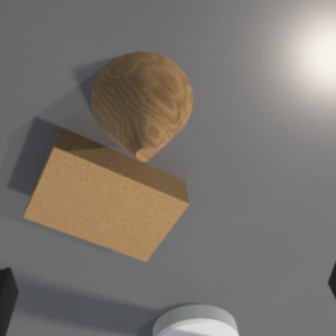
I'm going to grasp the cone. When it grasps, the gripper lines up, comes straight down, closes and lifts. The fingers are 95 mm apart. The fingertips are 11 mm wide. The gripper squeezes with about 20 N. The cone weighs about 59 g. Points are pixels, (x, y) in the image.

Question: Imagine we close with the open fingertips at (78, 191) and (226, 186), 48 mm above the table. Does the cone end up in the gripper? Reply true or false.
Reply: false
